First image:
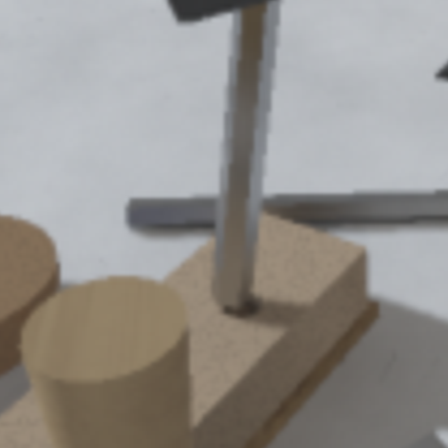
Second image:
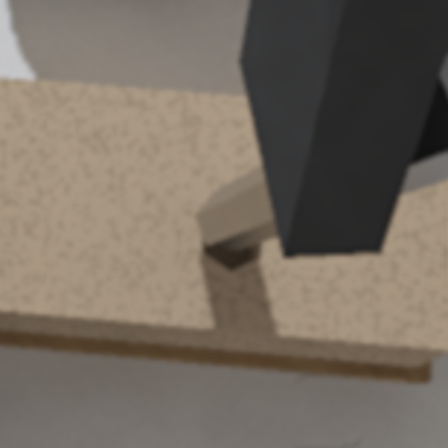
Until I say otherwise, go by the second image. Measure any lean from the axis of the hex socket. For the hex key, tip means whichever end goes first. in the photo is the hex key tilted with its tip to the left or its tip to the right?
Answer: left

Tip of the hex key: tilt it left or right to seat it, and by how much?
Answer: Right by 4°

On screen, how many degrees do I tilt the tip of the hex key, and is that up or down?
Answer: 8°, down

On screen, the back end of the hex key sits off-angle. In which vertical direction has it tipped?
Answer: Down

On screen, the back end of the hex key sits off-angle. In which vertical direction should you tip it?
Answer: Up

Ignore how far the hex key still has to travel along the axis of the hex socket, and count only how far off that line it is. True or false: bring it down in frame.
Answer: True

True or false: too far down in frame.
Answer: False

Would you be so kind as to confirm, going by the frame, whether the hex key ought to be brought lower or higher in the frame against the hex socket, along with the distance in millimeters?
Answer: Lower, 1 mm

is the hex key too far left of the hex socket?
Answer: yes

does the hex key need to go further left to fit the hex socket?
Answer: no
